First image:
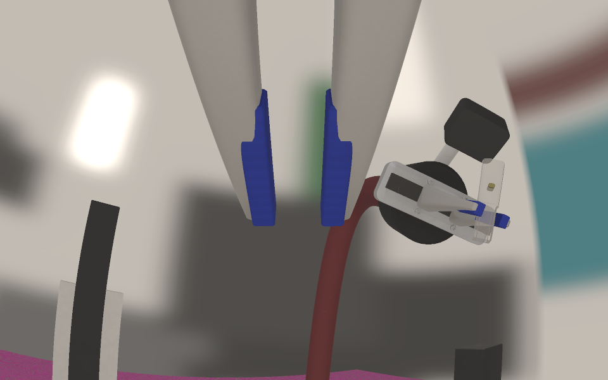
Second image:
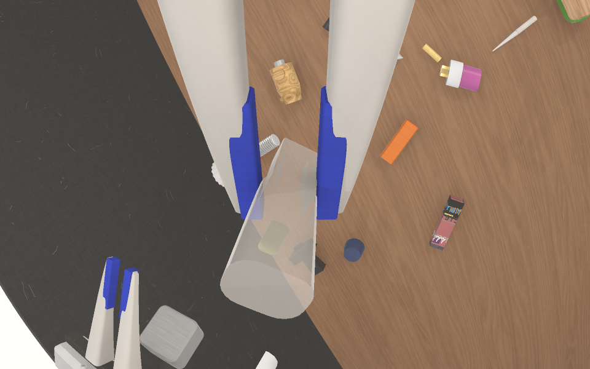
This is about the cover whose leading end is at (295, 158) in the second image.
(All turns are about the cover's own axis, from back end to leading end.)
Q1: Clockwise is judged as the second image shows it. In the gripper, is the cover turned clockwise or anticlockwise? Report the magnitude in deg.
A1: 26° clockwise
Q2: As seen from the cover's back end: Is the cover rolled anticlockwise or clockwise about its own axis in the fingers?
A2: clockwise
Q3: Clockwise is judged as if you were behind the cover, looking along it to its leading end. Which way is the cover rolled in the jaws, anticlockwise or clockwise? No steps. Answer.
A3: clockwise
